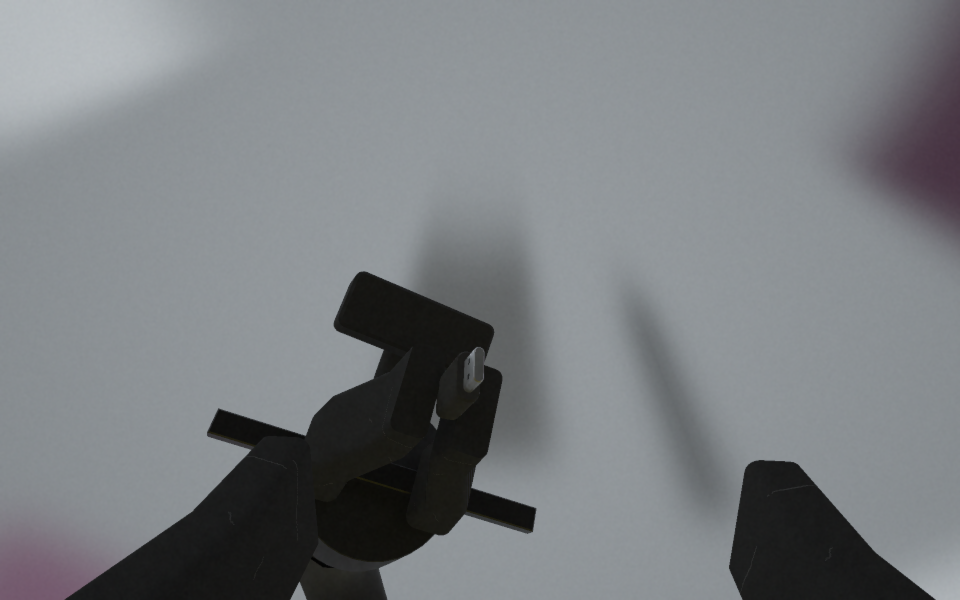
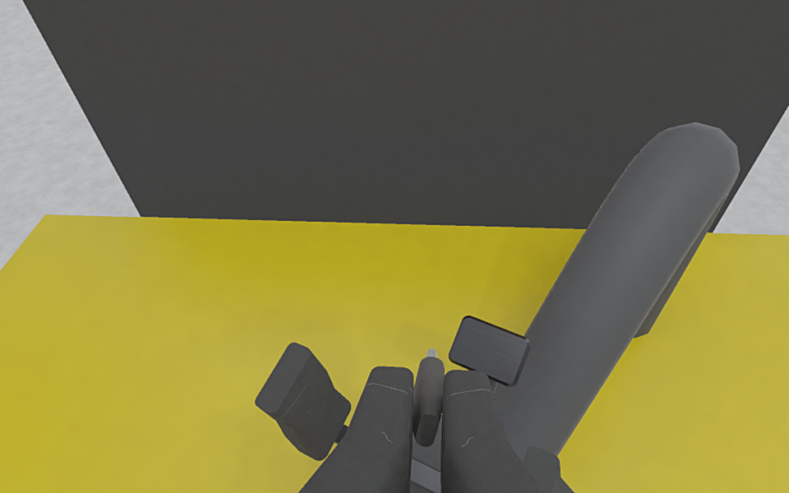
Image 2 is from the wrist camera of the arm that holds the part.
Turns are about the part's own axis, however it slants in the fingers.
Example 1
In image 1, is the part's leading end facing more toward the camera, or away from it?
toward
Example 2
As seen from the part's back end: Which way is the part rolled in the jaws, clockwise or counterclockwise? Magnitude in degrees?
clockwise, 11 degrees
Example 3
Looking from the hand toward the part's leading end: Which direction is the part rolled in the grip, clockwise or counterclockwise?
clockwise
